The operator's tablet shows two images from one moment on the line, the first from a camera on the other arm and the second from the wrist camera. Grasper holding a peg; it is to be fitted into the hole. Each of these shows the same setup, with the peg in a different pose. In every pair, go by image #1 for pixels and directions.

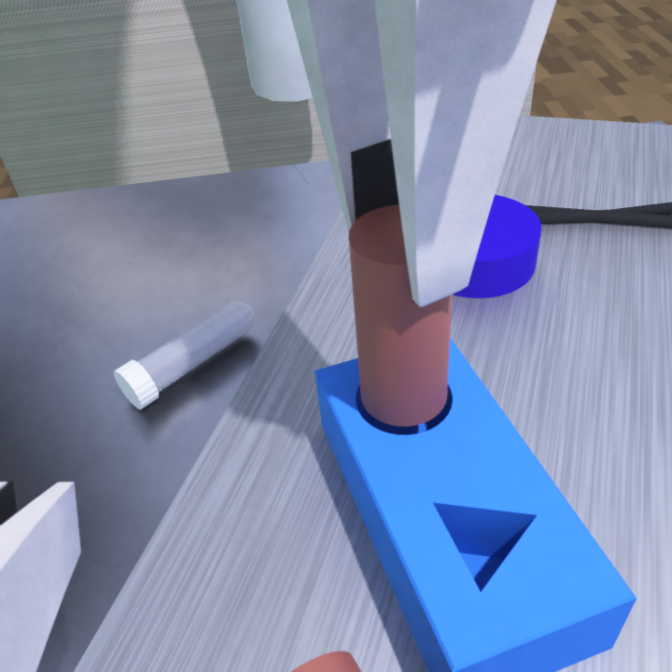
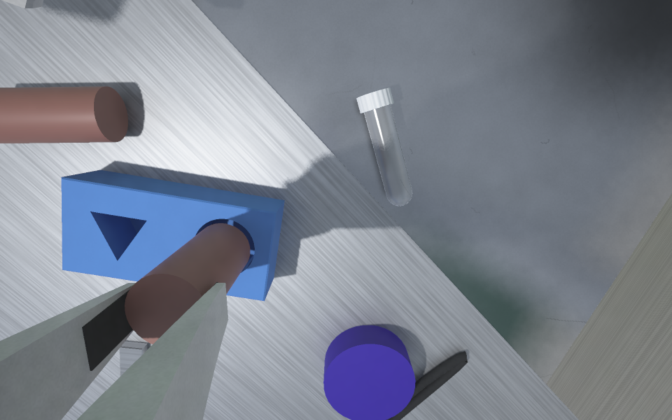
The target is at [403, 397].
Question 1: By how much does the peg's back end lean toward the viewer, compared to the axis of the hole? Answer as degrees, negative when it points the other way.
0
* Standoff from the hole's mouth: 2.2 mm

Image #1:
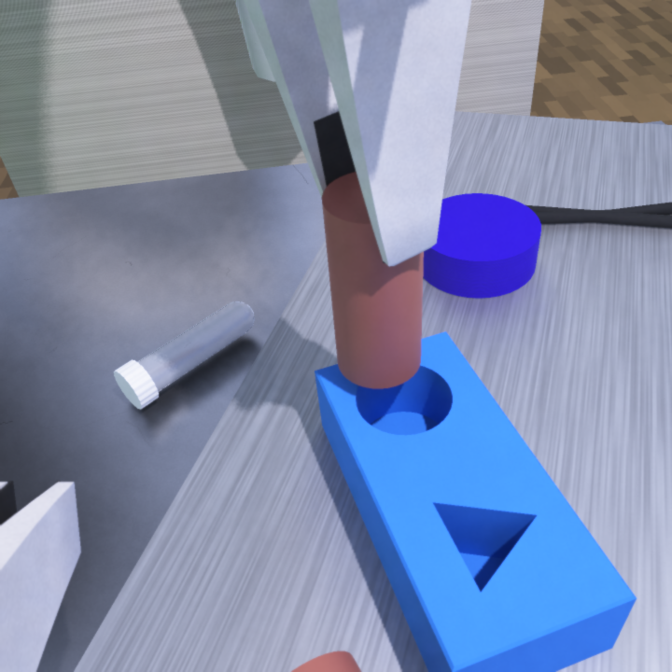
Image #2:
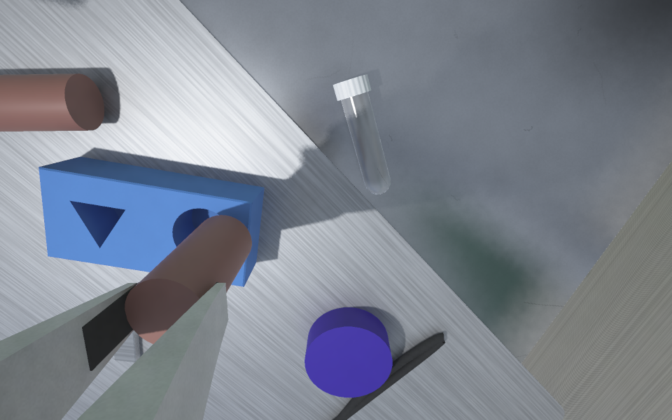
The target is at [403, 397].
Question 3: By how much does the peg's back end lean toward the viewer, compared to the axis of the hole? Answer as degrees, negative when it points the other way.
0
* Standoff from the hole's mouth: 7.4 mm

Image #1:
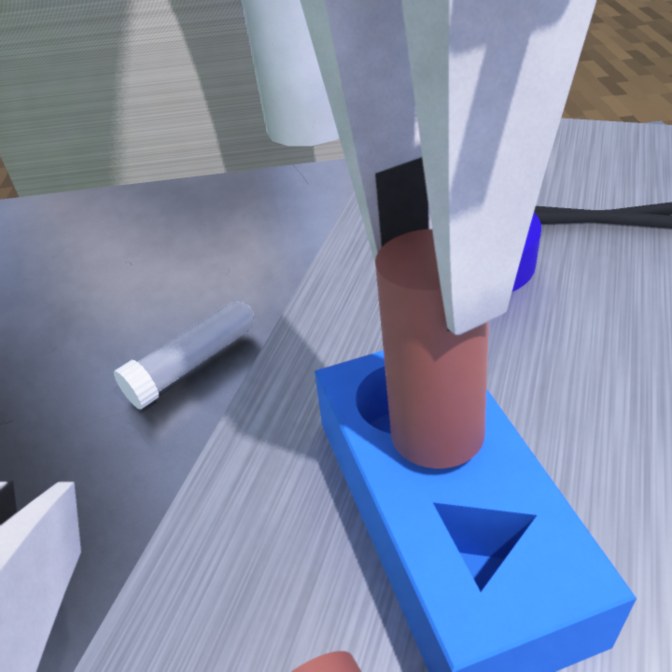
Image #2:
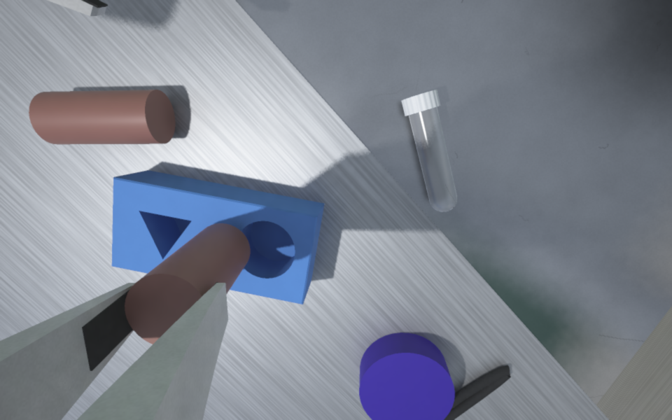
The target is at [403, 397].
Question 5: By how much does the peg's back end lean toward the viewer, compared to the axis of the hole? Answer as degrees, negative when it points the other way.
-4
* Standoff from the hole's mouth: 4.4 mm

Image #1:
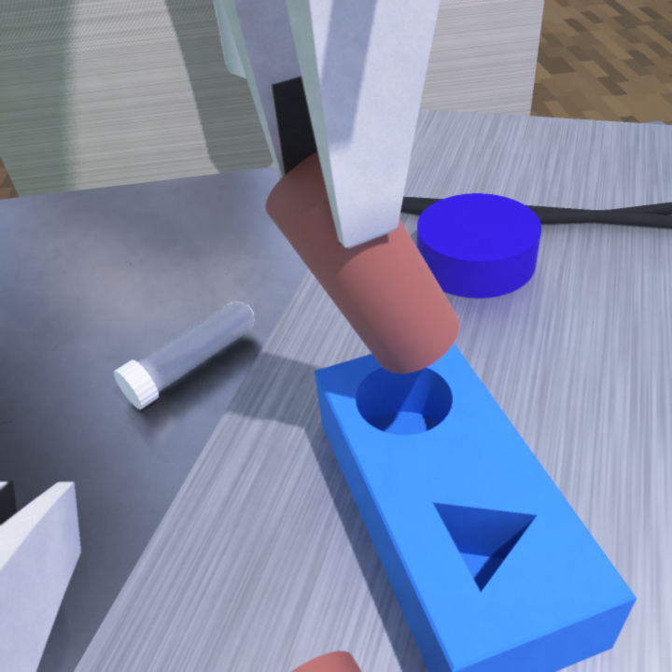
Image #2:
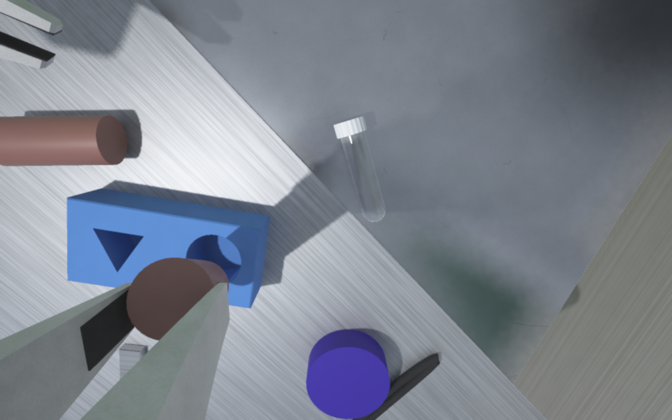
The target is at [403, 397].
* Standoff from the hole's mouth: 24.8 mm

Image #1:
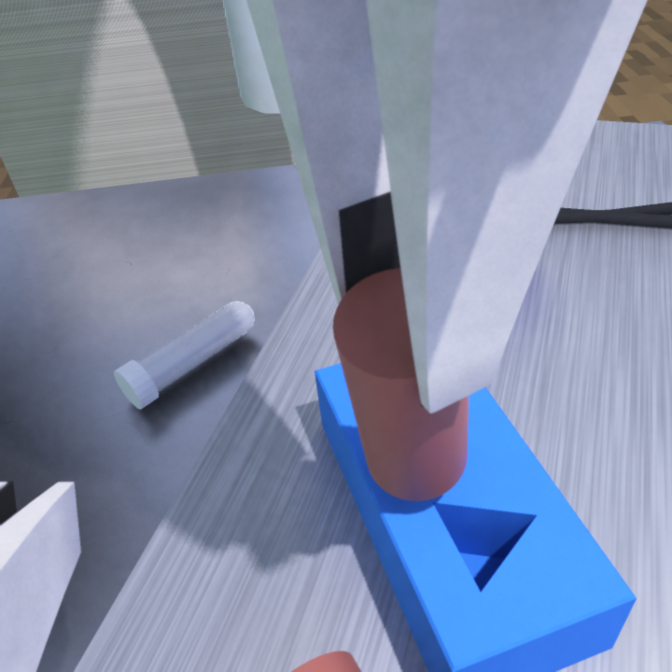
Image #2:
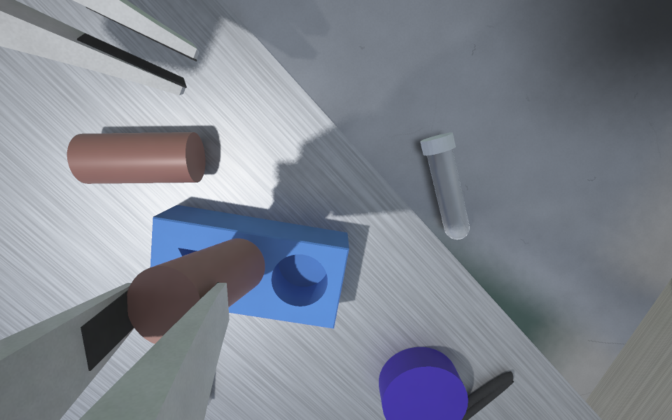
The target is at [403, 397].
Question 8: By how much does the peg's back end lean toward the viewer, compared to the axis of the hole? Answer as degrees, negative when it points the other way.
+12
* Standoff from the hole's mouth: 14.0 mm
